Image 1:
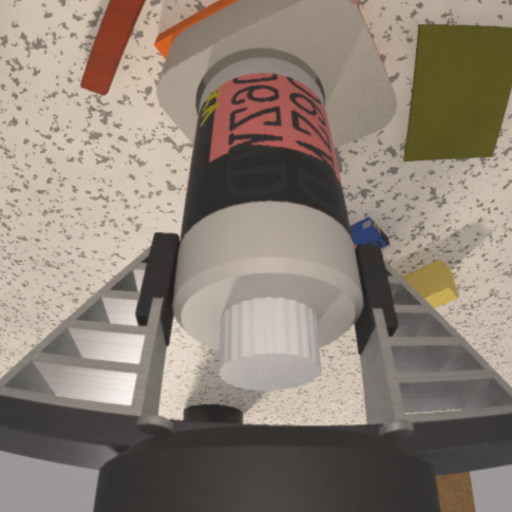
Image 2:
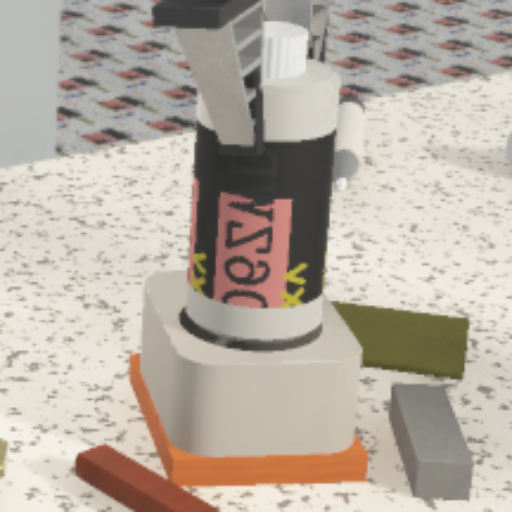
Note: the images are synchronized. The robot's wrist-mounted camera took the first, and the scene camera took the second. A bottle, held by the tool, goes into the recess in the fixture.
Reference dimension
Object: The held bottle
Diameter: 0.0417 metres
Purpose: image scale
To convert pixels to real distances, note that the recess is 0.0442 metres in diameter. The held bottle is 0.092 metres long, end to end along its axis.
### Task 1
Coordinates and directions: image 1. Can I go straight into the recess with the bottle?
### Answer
Yes. It's lined up and straight, so slide it straight in.
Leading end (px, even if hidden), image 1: [261, 108]
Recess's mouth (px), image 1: [260, 105]
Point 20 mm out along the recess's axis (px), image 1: [261, 141]
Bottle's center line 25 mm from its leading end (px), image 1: [263, 155]
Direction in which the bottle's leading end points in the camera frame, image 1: [-0.03, -0.77, 0.63]
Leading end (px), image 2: [253, 318]
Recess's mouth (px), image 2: [250, 321]
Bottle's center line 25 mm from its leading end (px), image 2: [258, 242]
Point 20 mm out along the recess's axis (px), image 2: [254, 261]
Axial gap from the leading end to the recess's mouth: 1.2 mm
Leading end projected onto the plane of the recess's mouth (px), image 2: [252, 321]
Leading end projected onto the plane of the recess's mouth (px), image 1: [261, 107]
